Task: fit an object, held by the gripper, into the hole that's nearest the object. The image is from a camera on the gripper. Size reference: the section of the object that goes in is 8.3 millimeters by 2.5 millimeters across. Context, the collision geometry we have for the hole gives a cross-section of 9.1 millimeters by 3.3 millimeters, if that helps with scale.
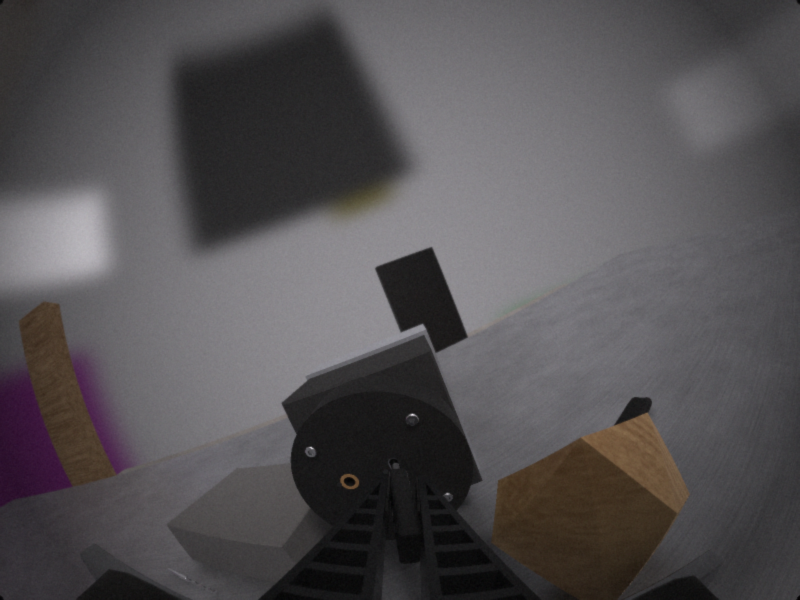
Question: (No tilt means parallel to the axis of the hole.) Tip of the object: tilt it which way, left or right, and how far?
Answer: 7° to the right

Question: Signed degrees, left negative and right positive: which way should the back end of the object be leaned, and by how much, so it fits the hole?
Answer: -7°

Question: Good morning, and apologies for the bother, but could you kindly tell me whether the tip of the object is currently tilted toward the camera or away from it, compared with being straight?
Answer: Toward

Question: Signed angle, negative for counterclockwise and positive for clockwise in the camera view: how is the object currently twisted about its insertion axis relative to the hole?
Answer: 22°

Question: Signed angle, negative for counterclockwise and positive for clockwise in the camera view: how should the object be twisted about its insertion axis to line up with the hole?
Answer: -22°

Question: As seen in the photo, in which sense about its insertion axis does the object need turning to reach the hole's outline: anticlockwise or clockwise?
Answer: anticlockwise
